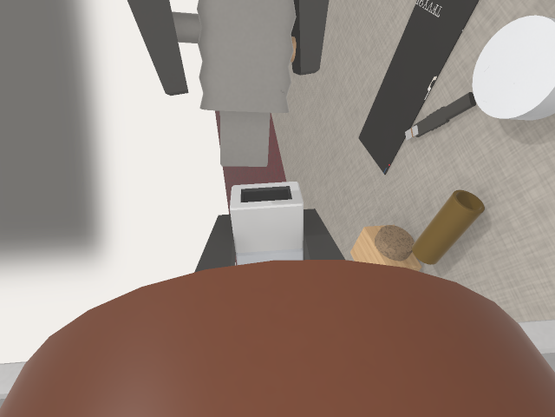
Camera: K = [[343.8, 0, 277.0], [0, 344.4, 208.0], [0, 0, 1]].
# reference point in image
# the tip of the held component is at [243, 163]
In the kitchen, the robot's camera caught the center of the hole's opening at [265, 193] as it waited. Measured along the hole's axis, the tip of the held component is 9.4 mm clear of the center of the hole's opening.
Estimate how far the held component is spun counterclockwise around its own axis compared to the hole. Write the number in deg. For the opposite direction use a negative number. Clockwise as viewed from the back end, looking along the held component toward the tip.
5
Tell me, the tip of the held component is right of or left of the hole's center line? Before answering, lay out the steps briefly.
Tip at [243, 163], hole at [265, 193]
Gap along the axis ≈ 9.4 mm
Pushed straight in, it lands at [246, 194]
Its miss has a component of 19.3 px left
Scale that way ≈ 3.67 px/mm
Offset = 19.3 / 3.67 = 5.3 mm
Final answer: left
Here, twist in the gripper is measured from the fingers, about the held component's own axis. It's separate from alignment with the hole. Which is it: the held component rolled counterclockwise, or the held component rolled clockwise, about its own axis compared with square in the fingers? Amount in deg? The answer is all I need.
clockwise, 10°
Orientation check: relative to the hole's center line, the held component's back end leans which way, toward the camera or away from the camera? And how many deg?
away, 9°
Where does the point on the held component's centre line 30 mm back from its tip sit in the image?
[246, 33]
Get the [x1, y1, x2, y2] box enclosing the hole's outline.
[243, 187, 289, 201]
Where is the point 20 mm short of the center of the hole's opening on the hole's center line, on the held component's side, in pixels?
[261, 122]
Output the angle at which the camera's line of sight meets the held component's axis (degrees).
73°
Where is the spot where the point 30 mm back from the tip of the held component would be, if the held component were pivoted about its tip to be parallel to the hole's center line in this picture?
[230, 34]
